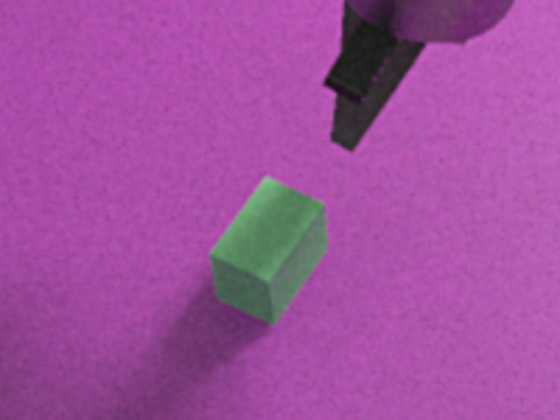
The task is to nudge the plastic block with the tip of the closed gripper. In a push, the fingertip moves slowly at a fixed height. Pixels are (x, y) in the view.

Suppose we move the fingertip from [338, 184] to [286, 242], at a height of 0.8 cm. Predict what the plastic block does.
It slides along with almost no turn.
